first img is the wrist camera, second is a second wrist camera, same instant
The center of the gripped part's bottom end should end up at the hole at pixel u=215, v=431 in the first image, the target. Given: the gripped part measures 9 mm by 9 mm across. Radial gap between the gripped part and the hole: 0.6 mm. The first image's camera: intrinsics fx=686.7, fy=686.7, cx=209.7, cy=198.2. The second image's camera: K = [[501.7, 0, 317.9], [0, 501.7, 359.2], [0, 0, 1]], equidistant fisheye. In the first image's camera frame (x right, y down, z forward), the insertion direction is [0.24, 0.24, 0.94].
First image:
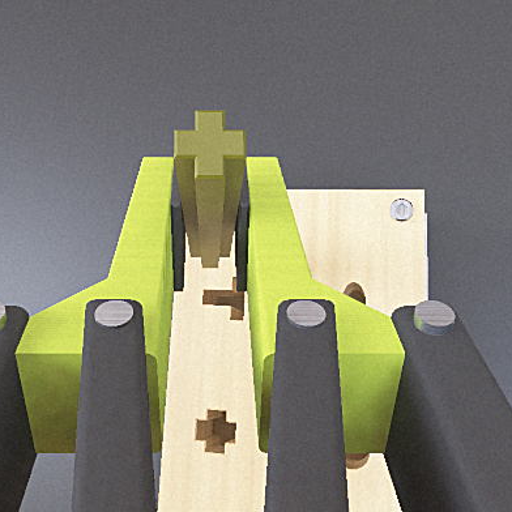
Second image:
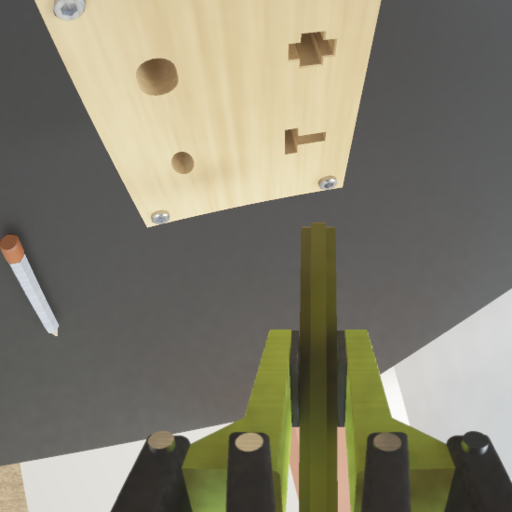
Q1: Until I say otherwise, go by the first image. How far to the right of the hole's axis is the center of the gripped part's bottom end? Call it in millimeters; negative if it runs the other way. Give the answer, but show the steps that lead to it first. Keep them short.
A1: Tip at [210, 249], hole at [215, 431]
Gap along the axis ≈ 23.3 mm
Pushed straight in, it lands at [231, 264]
Its miss has a component of 16.5 px right
Scale that way ≈ 3.85 px/mm
Offset = 16.5 / 3.85 = 4.3 mm
Answer: 4.3

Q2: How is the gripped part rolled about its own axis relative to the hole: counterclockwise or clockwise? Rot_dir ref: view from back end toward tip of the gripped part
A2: counterclockwise

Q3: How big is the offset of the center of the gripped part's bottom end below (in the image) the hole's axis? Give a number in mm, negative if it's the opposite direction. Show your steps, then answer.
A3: Tip at [210, 249], hole at [215, 431]
Gap along the axis ≈ 23.3 mm
Pushed straight in, it lands at [231, 264]
Its miss has a component of 166.9 px toward the top of the picture
Scale that way ≈ 4.03 px/mm
Offset = 166.9 / 4.03 = 41.4 mm
Answer: -41.4
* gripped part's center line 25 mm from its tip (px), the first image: [210, 226]
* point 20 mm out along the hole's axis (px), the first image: [194, 438]
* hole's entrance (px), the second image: [311, 50]
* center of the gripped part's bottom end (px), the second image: [318, 229]
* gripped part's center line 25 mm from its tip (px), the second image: [318, 320]
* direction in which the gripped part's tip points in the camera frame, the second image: [0.00, -0.98, 0.20]
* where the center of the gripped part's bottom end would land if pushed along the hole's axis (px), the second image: [298, 158]
